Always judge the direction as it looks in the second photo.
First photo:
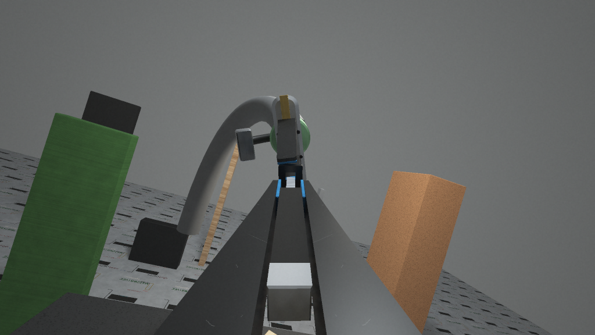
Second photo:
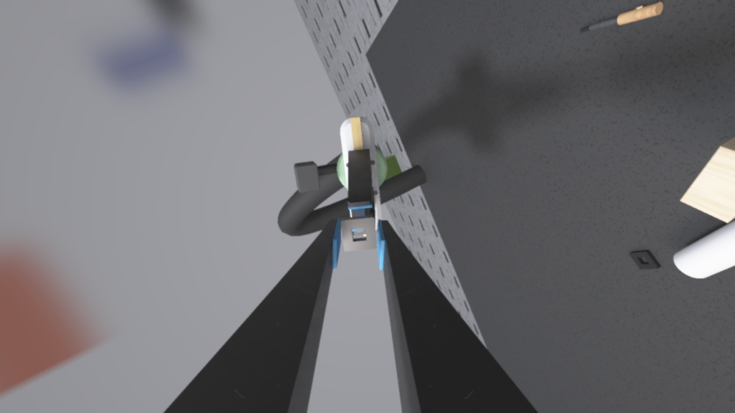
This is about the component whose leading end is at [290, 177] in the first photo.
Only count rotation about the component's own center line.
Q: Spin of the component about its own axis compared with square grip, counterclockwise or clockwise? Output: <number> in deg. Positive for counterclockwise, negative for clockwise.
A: 7
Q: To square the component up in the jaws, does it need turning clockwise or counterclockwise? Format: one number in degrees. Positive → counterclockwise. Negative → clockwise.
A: -7
